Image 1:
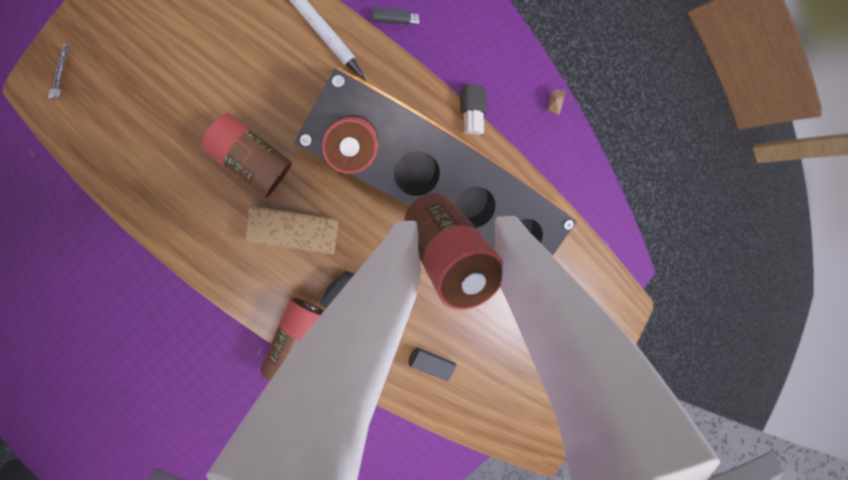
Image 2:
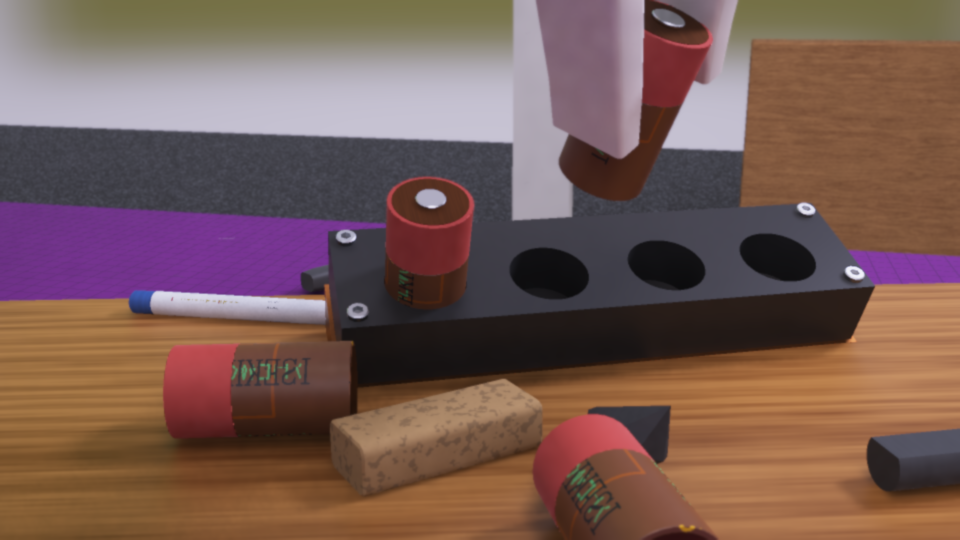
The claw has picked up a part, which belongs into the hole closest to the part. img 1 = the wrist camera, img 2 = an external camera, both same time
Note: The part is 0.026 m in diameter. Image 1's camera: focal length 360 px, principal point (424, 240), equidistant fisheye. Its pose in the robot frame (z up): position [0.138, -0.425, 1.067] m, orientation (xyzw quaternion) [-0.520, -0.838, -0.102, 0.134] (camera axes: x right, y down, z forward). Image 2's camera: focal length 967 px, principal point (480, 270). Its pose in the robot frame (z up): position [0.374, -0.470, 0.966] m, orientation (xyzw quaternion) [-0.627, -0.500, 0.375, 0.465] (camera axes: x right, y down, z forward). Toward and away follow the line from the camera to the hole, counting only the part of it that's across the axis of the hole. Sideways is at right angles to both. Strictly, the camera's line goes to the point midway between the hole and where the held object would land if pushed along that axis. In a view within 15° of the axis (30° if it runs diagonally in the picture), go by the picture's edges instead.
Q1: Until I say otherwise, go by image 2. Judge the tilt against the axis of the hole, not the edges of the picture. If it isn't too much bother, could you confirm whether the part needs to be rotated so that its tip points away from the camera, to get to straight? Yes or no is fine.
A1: Yes
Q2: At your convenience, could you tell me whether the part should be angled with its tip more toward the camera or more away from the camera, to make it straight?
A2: Away
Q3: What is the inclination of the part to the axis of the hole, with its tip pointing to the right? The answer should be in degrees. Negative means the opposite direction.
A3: -11
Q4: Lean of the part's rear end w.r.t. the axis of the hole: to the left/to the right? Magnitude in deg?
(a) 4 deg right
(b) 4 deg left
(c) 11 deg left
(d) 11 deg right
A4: d
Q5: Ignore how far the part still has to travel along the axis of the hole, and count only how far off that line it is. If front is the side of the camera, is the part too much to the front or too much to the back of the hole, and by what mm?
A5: Too much to the front, 5.5 mm.
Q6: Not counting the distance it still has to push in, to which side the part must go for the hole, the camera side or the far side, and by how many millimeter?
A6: To the far side, 5.5 mm.
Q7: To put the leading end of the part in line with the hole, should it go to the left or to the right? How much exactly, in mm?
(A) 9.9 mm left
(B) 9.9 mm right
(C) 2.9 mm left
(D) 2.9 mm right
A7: A
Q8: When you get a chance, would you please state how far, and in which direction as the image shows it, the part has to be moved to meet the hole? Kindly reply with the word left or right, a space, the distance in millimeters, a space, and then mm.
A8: left 9.9 mm
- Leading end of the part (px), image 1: (431, 218)
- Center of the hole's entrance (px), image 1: (417, 173)
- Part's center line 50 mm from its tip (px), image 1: (472, 282)
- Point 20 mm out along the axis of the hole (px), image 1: (421, 182)
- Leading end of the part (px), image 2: (599, 174)
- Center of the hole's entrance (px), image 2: (549, 272)
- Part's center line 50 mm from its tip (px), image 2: (667, 21)
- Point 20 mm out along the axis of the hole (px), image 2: (557, 224)
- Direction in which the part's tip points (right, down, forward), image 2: [-0.28, 0.74, 0.61]
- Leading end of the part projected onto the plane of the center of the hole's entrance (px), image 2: (577, 288)
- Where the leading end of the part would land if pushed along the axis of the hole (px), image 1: (419, 192)
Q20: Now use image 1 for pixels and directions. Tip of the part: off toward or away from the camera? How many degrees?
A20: Toward, 10°
